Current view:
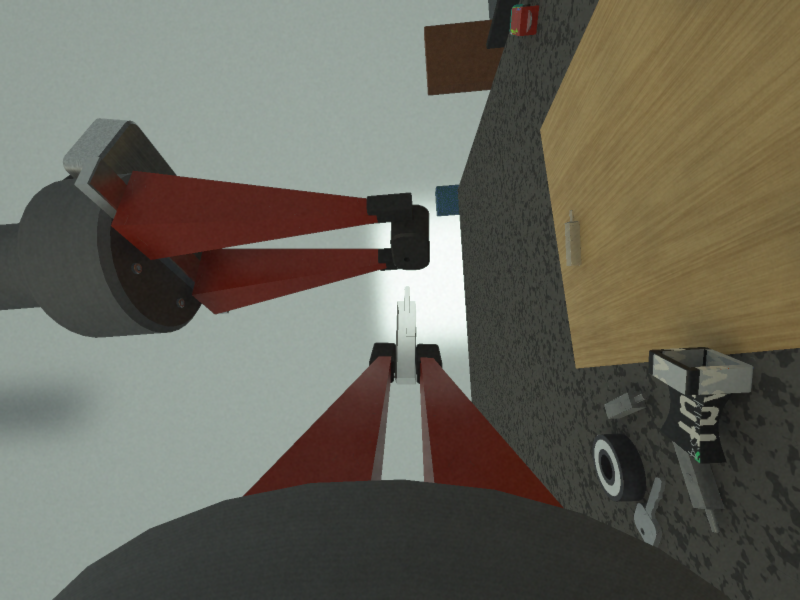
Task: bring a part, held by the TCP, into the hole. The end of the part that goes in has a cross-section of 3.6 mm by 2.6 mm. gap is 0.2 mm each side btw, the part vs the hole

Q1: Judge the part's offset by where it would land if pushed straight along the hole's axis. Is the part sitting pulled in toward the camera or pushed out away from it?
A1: Pulled in toward the camera, 3 mm.
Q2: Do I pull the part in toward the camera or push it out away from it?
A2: Push it out away from the camera, 3 mm.
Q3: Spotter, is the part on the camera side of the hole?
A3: Yes
